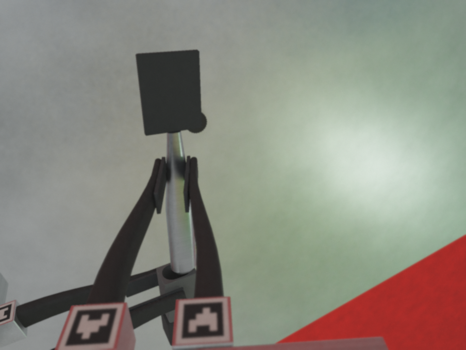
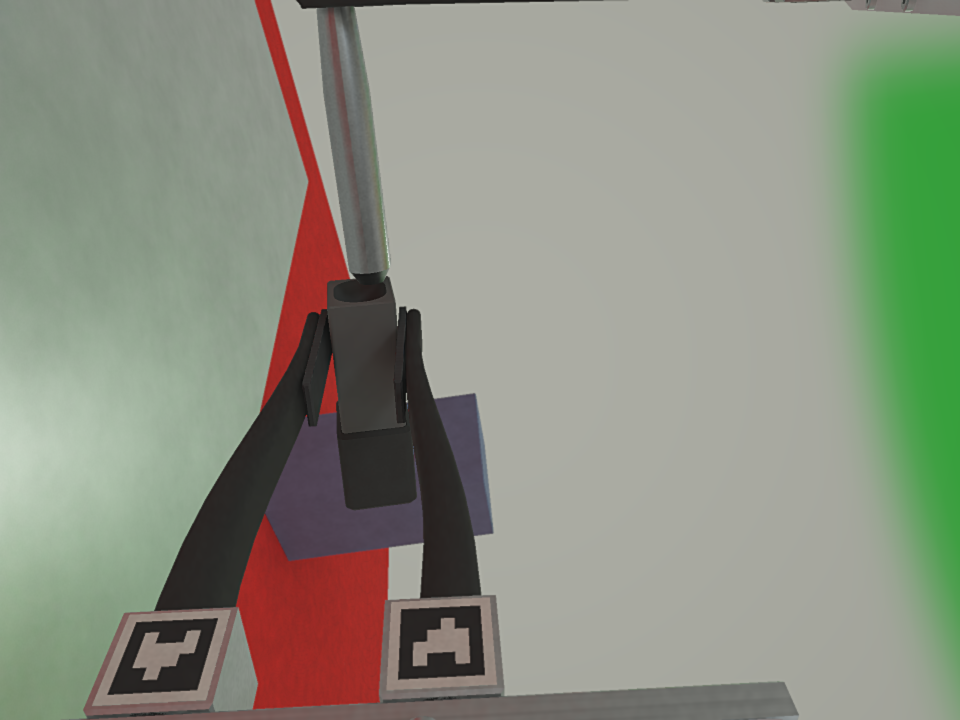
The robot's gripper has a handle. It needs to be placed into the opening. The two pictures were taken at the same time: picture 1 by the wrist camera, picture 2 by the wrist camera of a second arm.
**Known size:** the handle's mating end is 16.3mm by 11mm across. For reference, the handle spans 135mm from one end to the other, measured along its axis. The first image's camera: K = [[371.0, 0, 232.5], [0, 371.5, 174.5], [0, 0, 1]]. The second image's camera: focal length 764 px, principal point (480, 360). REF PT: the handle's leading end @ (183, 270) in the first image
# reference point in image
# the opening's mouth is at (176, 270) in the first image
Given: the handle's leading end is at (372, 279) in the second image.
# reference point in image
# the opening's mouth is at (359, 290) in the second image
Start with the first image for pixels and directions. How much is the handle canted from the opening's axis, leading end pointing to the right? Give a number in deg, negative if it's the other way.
-1
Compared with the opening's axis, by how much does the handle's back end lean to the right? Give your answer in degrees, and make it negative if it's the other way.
+1
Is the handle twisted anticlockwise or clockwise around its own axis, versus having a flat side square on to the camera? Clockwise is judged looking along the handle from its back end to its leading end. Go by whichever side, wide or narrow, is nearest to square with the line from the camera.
Anticlockwise
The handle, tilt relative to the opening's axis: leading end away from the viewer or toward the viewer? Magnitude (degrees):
3 deg toward
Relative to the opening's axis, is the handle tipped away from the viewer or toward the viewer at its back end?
Away
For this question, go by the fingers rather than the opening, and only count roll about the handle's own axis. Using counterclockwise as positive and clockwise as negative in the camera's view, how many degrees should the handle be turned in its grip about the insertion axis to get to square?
-20°
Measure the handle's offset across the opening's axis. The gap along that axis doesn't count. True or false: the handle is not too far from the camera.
True
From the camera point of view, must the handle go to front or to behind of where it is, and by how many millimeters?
To behind, 2.3 mm
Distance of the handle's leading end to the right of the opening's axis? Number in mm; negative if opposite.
+4.6
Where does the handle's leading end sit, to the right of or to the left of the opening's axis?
Right
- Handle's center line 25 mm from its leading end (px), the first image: (181, 239)
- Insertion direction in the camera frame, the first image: [0.00, 0.86, 0.52]
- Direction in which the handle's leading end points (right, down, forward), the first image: [-0.01, 0.88, 0.48]
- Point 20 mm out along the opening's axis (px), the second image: (352, 215)
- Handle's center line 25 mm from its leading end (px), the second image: (359, 185)
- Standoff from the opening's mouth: 1.5 mm
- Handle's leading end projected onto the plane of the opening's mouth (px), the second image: (372, 284)
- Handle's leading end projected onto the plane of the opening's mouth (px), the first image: (184, 271)
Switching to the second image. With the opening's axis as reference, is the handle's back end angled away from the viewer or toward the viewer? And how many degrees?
2 deg away
